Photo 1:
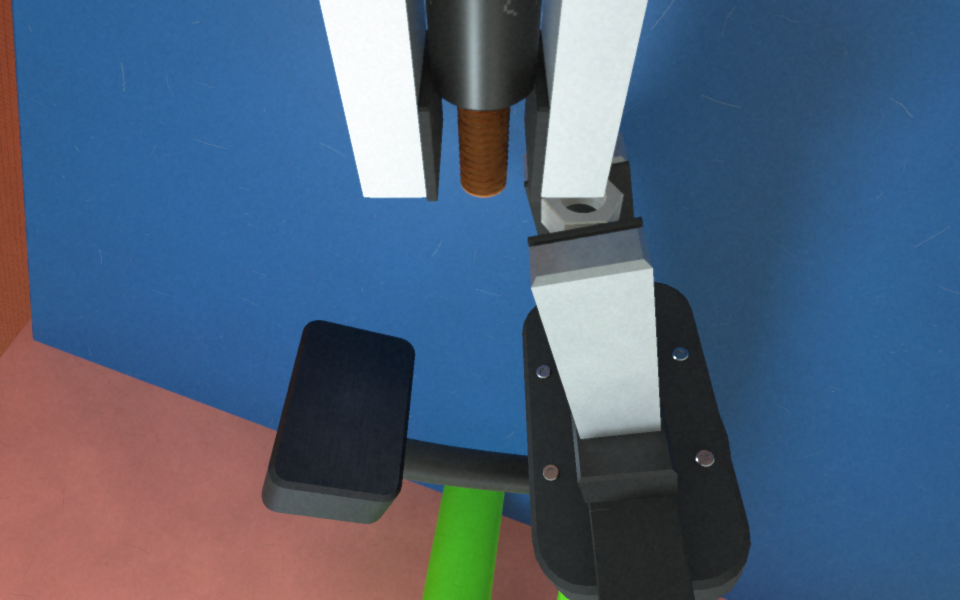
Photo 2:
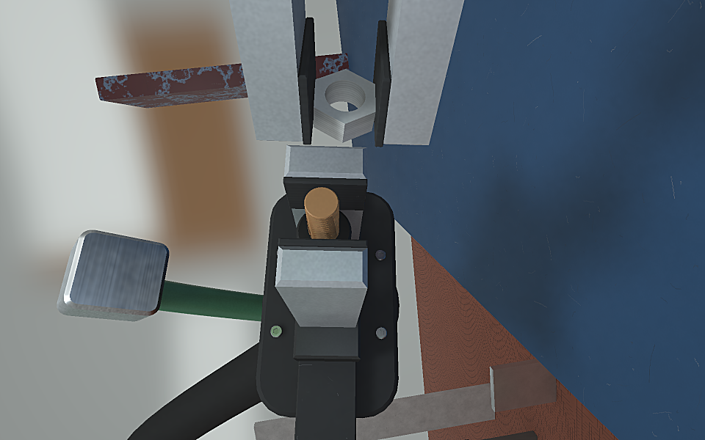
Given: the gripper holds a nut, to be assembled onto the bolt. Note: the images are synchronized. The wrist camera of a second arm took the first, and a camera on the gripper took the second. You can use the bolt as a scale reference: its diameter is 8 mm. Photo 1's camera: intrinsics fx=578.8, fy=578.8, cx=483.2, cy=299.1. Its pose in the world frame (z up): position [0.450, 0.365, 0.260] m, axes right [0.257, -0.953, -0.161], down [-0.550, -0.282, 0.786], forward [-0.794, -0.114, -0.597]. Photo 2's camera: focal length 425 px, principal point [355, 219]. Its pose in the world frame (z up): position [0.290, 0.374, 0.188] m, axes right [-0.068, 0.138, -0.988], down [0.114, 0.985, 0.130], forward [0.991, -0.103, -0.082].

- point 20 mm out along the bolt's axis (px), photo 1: [483, 260]
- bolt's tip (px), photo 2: [321, 202]
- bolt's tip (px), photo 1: [483, 182]
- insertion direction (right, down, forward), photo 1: [0.00, -0.60, -0.80]
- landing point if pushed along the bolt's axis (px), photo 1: [588, 165]
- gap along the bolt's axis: 7.0 mm
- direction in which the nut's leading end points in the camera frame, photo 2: [-0.10, 0.43, 0.90]
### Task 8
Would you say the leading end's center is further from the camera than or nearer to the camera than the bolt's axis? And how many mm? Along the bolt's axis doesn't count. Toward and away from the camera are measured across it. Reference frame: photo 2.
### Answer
further, 17.7 mm
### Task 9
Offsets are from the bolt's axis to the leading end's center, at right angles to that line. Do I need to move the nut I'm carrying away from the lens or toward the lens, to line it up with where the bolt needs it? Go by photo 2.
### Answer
I need to move it toward the lens.
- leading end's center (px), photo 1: [582, 195]
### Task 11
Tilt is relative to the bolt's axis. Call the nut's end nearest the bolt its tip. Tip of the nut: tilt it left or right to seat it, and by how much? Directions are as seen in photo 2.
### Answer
Right by 4°
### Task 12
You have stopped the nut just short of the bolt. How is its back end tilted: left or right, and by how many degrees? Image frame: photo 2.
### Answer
Right, 4°
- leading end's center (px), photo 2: [342, 116]
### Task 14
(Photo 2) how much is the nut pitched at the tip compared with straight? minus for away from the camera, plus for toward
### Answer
+4°
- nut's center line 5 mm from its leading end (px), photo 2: [344, 101]
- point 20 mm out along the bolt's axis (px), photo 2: [317, 157]
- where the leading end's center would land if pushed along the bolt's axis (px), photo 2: [342, 133]
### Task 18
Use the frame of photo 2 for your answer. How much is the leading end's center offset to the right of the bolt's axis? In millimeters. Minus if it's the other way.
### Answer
+5.2
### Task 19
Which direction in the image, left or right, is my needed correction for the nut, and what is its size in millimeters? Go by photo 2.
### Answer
Left, 5.2 mm
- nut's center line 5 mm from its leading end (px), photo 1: [580, 213]
